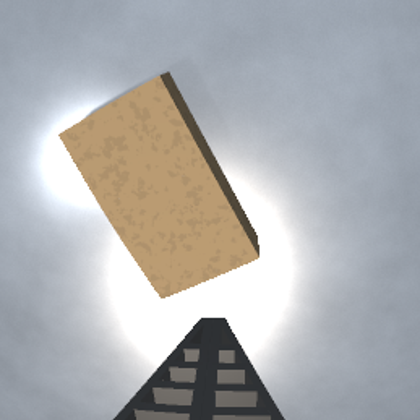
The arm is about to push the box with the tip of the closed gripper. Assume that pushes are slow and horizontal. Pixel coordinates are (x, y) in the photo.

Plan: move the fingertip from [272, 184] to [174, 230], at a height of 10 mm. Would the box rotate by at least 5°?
Yes
